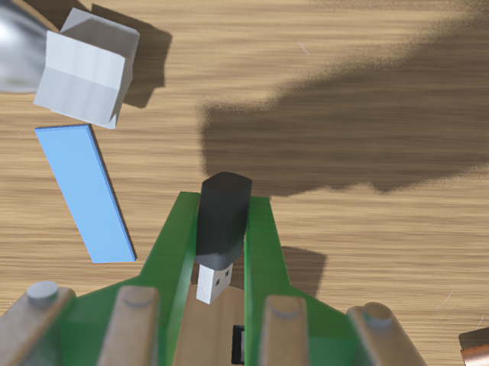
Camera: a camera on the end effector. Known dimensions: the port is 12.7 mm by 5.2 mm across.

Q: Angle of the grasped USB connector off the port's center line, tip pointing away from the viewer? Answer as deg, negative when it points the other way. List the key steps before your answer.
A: Tip at (213, 291)
30 mm back along its center line: (225, 198)
If it were straight, that would be at (217, 214)
The difference has a component of 19.2 px away from the viewer
At about 2.57 px/mm, that's 19.2 / 2.57 = 7.5 mm
Its back end leans asin(7.5 / 30) = 14° that way, so its tip points toward the viewer
Final answer: -14
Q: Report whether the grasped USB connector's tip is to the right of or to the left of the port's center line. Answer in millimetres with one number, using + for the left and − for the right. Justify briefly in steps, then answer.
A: Tip at (213, 291), port at (241, 344)
Gap along the axis ≈ 10.4 mm
Pushed straight in, it lands at (212, 312)
Its miss has a component of 30.9 px to the left
Scale that way ≈ 3.38 px/mm
Offset = 30.9 / 3.38 = 9.1 mm
Final answer: 9.1
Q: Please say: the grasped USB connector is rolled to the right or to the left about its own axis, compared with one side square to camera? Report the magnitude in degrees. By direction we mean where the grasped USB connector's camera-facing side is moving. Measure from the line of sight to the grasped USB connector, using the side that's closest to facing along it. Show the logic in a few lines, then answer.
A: Across its tip, its midline runs from (207, 288) to (220, 294)
Square to the camera, that would run from (205, 290) to (221, 292)
So it's rolled about 27° to the left
Final answer: Left, 27 deg
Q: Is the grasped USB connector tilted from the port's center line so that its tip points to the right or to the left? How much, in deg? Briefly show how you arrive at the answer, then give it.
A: Tip at (213, 291)
30 mm back along its center line: (225, 198)
If it were straight, that would be at (217, 214)
The difference has a component of 6.1 px to the right
At about 3.91 px/mm, that's 6.1 / 3.91 = 1.6 mm
Its back end leans asin(1.6 / 30) = 3° that way, so its tip points to the left
Final answer: Left, 3 deg
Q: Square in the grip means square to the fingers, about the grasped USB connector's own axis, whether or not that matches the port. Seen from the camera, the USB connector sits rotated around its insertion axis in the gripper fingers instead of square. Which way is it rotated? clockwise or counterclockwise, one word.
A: clockwise
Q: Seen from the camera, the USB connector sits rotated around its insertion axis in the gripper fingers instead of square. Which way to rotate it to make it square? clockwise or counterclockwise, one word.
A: counterclockwise
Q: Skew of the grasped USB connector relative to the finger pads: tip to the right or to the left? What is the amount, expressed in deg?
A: Left, 3 deg
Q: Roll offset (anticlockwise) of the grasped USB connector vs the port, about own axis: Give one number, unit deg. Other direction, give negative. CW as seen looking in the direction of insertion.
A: -28
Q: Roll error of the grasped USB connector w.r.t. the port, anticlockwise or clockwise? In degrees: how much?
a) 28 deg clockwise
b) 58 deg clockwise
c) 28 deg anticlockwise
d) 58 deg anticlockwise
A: a
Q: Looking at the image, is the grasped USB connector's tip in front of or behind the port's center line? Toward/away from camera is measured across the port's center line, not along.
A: Behind
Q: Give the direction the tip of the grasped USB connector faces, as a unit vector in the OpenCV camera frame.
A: [-0.13, 0.91, 0.39]
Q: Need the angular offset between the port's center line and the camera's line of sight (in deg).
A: 32 deg
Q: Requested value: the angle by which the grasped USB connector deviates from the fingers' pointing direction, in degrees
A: 87 deg
